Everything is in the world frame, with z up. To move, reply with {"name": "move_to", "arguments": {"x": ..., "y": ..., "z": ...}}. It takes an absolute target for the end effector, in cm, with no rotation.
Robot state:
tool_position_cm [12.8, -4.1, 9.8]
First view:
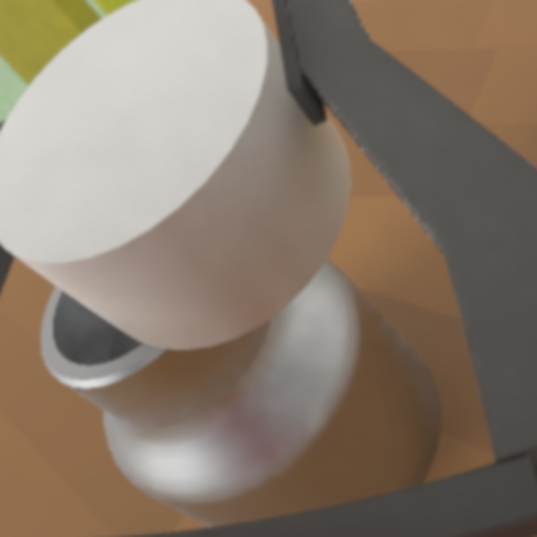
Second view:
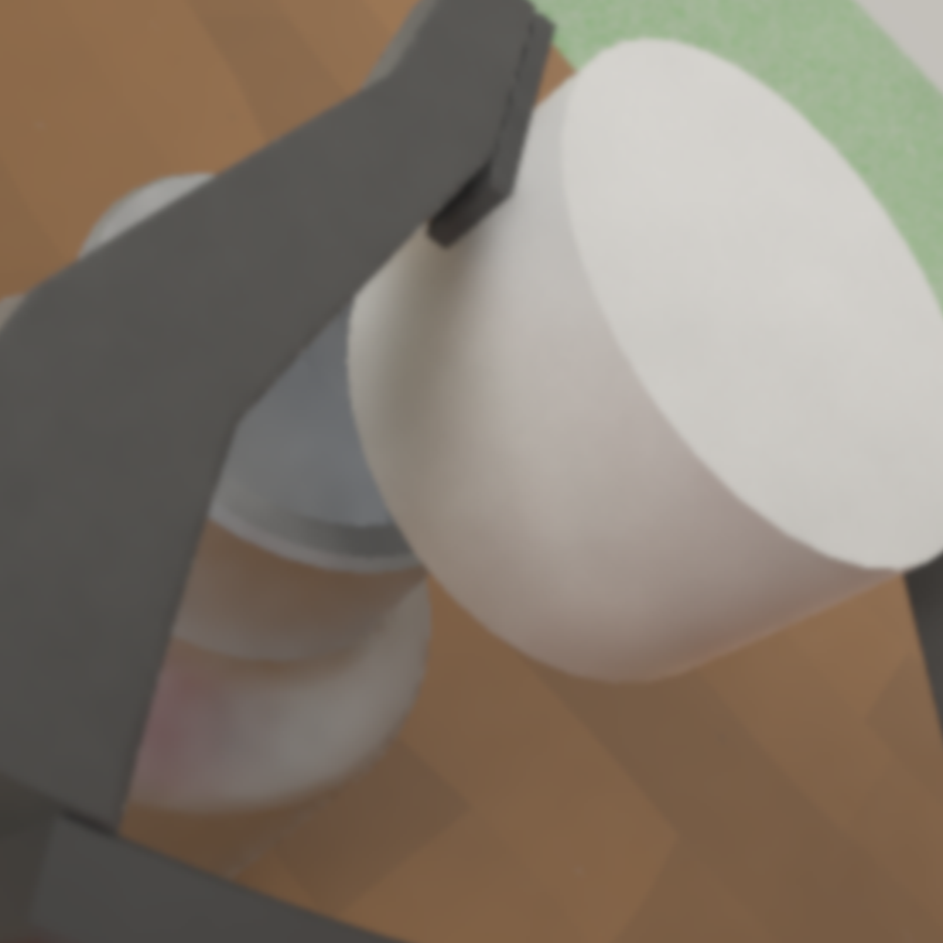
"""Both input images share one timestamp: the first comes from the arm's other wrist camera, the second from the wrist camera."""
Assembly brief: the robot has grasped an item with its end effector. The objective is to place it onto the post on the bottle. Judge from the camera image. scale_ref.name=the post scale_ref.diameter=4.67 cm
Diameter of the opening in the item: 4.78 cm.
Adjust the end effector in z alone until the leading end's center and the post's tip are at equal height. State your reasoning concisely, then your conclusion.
Now at [12.8, -4.1, 9.8]
Move by [0.0, 0.0, -0.7]
x: 12.8 + 0.0 = 12.8
y: -4.1 + 0.0 = -4.1
z: 9.8 - 0.7 = 9.1
So: {"name": "move_to", "arguments": {"x": 12.8, "y": -4.1, "z": 9.1}}
